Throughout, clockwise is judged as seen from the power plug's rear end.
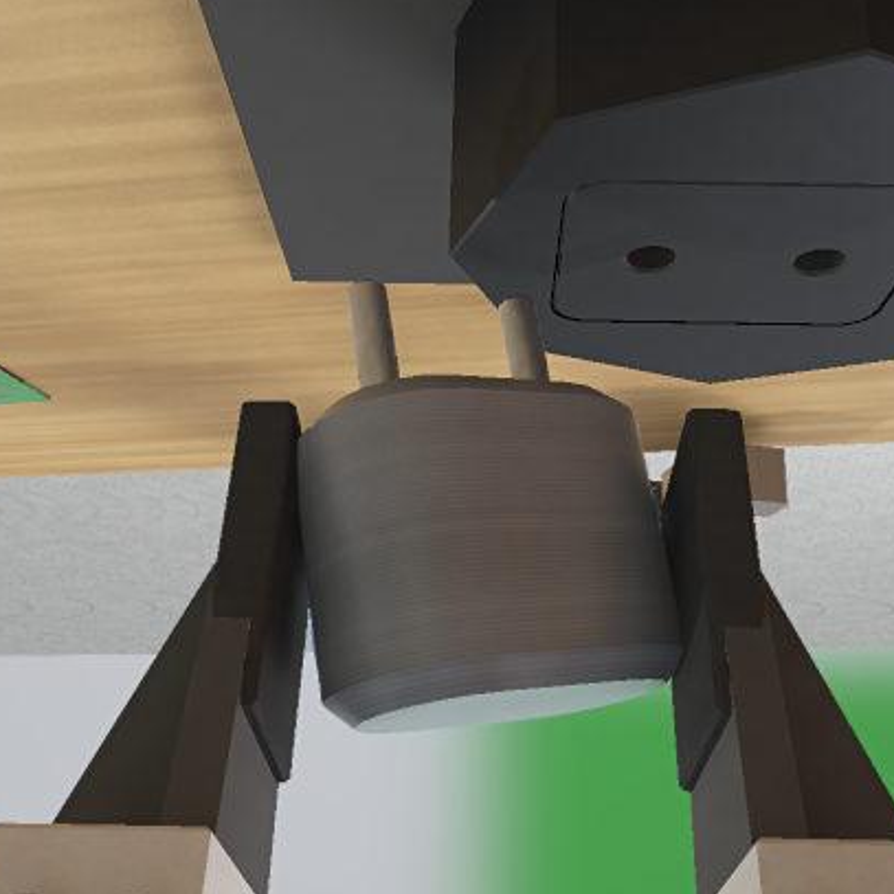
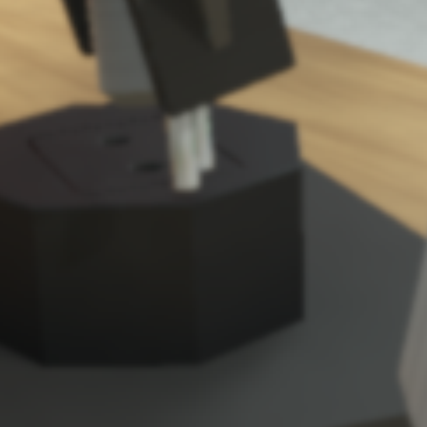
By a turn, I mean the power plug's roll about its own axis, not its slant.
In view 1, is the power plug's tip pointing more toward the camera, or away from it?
away
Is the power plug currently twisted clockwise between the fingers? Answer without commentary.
yes
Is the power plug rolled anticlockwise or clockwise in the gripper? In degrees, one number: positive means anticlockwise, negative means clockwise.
-28
